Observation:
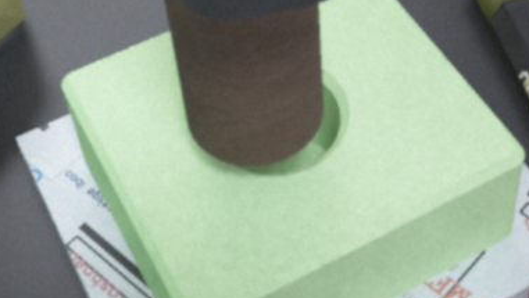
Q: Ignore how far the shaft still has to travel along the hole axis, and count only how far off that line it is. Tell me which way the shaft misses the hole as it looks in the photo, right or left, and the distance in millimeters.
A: Left, 3 millimeters
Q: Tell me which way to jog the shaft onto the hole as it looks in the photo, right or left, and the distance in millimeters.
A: Right, 3 millimeters
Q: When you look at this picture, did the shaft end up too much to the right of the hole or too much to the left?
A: left
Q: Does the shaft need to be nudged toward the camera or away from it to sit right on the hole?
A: Away from it
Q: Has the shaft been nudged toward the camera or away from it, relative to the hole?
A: Toward it
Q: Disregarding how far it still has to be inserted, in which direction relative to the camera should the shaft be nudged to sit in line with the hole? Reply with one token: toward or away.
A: away
